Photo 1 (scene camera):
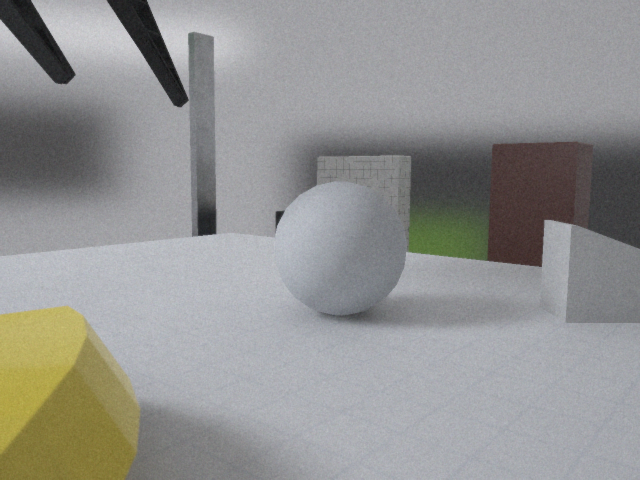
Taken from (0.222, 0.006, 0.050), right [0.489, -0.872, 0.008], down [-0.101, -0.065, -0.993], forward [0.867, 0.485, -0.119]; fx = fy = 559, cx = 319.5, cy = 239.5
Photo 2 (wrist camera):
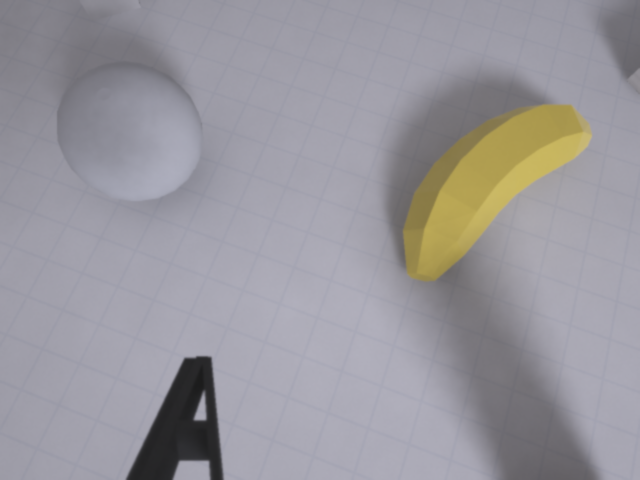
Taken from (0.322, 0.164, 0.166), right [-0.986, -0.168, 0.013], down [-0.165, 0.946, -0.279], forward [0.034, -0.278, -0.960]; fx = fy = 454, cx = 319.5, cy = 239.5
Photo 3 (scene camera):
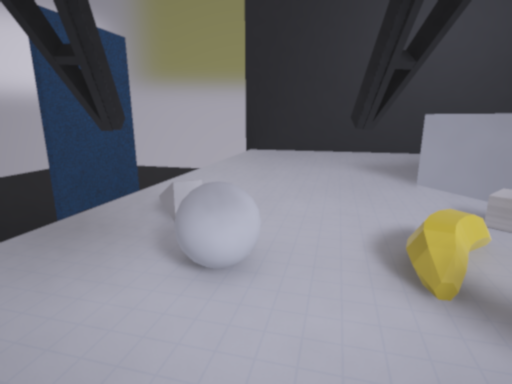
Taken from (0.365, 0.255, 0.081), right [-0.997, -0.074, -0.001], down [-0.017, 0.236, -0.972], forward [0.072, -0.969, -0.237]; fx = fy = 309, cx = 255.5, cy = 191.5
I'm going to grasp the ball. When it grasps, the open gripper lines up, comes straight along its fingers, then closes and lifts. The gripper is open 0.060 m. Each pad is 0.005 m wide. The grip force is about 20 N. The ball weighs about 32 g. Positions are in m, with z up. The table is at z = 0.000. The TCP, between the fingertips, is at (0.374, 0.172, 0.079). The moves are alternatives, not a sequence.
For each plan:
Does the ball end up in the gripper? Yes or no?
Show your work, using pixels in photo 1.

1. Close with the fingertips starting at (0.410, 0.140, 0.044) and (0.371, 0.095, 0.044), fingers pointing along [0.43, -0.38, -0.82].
Open fingertips: (259, 185) and (304, 190)
Their height above the table: 0.044 m
Way in: clear.
Between the pads: nothing. They close 0.005 m short of it.
Answer: No

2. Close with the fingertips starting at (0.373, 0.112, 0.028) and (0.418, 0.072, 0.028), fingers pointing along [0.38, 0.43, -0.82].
Open fingertips: (263, 238) and (424, 233)
Their height above the table: 0.028 m
Way in: clear.
The fingers overlap it by 0.017 m from their tips.
Width at the pads: 0.043 m
Once gripped, the pads press on it about 15° from head-on.
Weight: about 32 g
Center of mass: (340, 248)
The pads can hold that.
Answer: Yes
